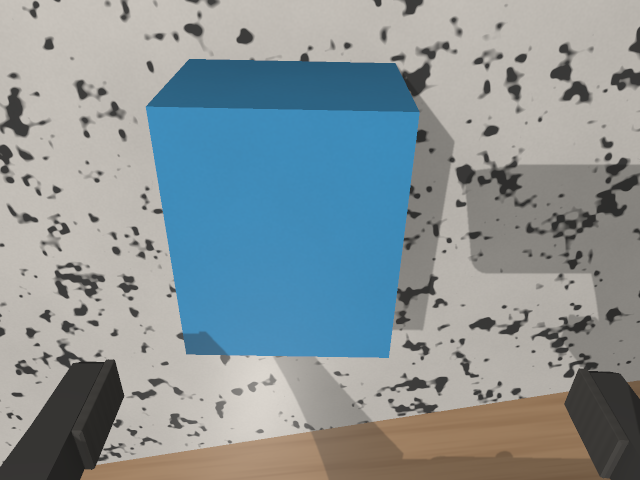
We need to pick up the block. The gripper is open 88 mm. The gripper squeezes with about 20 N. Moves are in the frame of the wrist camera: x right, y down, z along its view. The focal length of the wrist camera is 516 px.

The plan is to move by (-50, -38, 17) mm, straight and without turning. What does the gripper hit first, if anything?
The block
